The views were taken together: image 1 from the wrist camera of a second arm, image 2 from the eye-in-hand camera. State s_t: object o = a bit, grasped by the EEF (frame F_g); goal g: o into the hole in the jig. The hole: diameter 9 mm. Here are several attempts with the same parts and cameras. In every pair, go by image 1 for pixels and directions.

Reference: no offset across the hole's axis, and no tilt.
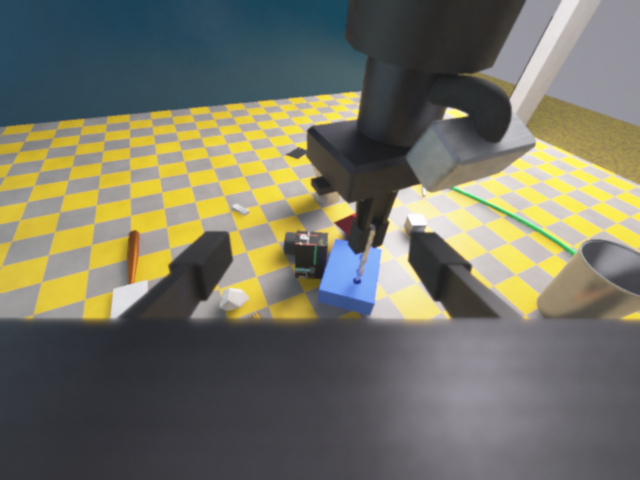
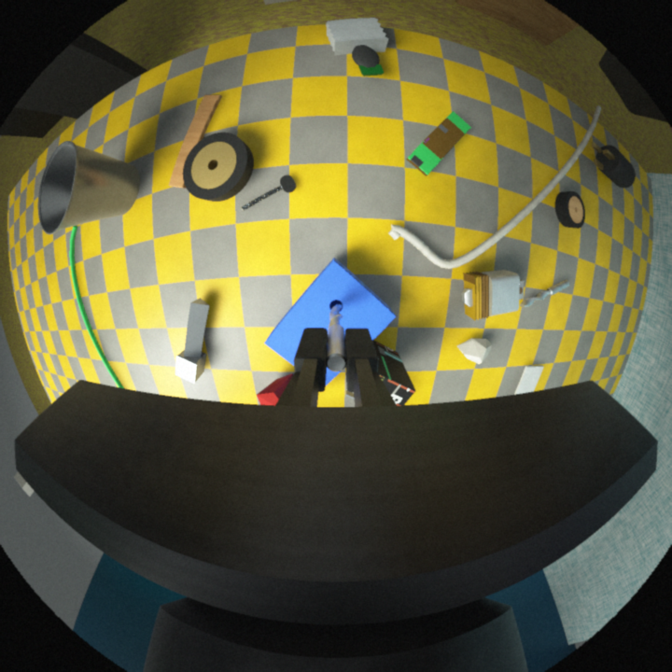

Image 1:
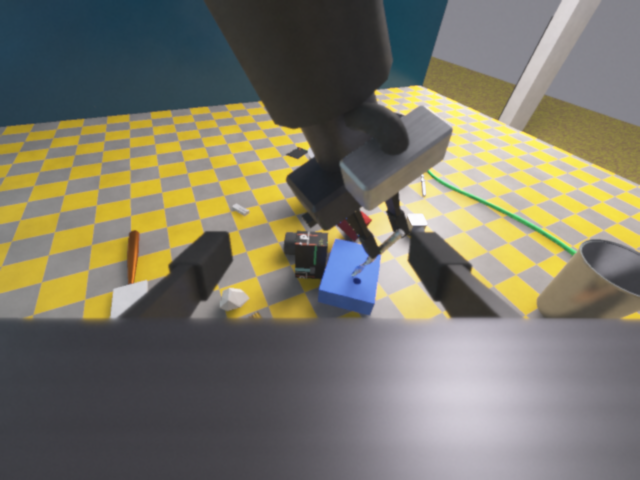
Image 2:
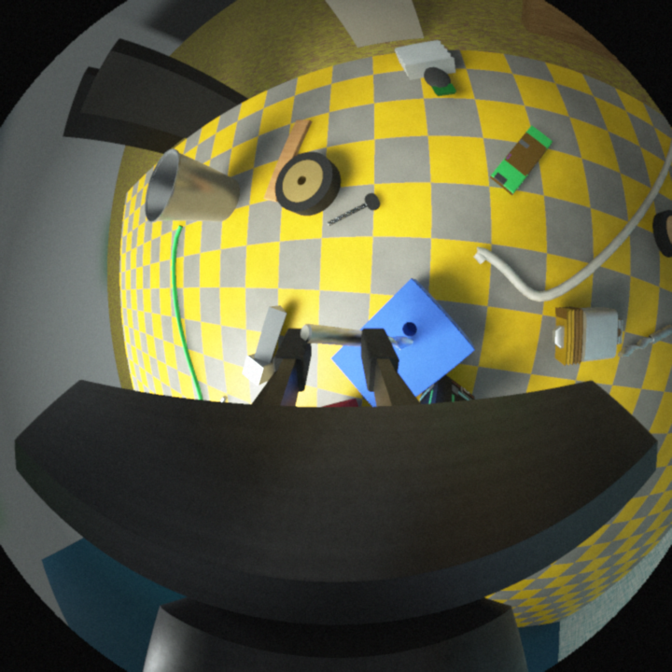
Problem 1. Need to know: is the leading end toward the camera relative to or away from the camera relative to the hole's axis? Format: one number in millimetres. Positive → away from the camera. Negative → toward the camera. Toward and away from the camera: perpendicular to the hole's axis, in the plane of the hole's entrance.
6.0
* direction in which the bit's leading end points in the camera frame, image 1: [-0.54, 0.61, 0.57]

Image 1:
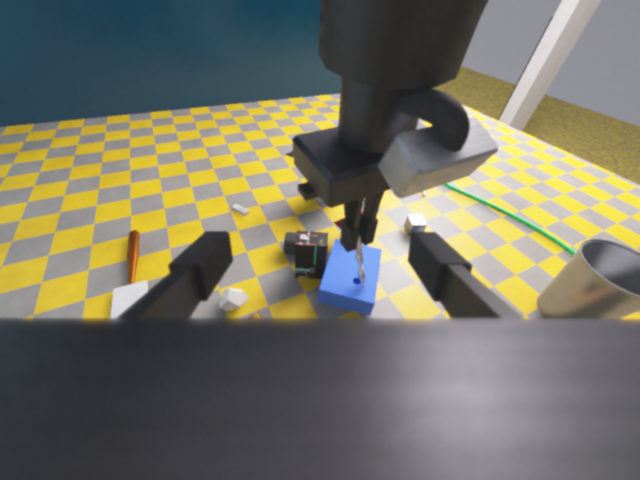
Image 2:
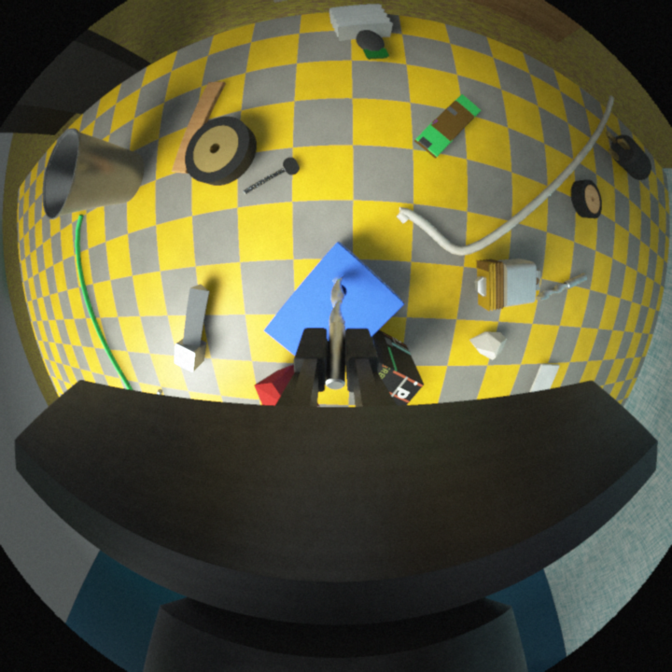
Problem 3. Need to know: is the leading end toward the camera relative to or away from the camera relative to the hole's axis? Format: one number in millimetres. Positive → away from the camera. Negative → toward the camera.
-5.7
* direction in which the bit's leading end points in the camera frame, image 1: [0.16, 0.91, 0.39]

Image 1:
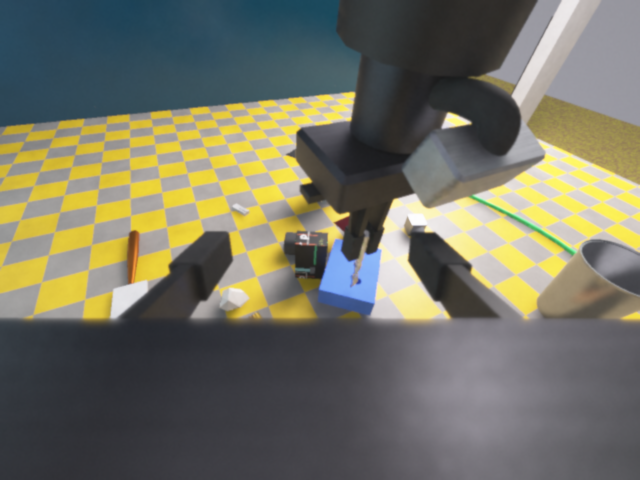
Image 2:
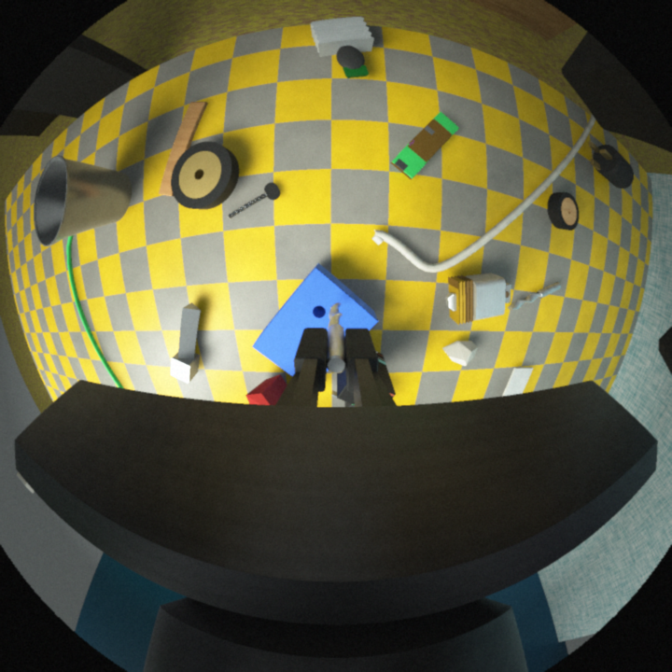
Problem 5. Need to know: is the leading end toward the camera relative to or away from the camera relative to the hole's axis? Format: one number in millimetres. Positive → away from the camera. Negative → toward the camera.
-12.6
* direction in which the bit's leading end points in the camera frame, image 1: [-0.06, 0.70, 0.71]
